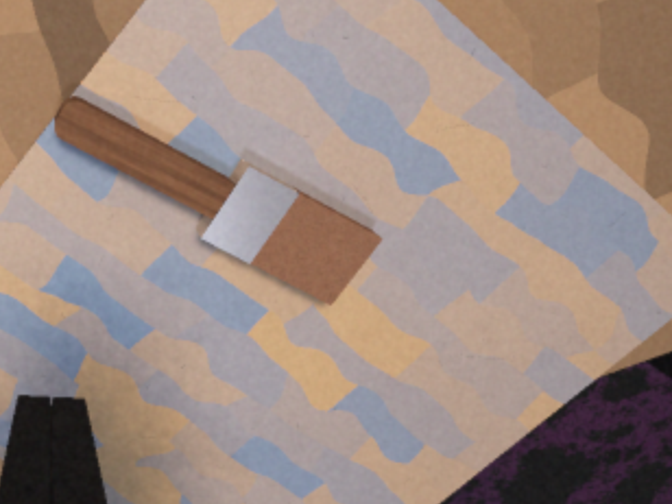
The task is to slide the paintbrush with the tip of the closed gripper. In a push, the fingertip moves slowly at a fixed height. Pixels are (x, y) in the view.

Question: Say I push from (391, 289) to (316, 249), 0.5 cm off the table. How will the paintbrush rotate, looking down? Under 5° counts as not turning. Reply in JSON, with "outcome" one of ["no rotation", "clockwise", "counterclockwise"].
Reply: {"outcome": "no rotation"}
